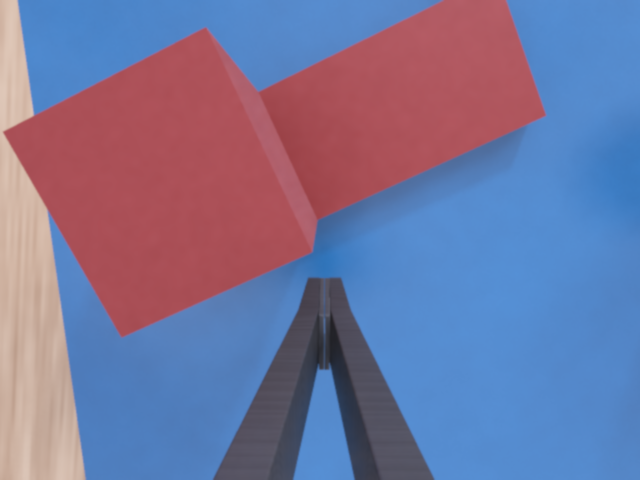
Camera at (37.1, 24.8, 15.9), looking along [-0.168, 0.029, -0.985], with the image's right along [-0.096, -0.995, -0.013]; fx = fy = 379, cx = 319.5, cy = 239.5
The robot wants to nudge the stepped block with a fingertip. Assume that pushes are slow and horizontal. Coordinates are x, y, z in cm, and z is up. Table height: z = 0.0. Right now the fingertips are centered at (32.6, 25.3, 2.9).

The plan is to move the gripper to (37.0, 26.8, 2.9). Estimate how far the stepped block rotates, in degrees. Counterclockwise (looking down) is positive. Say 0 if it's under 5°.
0

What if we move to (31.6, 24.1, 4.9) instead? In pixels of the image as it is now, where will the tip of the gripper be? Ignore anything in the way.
(366, 351)

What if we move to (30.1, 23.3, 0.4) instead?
(374, 334)

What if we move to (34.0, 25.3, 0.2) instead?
(321, 249)

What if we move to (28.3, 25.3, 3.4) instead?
(335, 419)

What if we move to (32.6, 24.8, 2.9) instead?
(337, 301)

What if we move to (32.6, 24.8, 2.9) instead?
(338, 300)
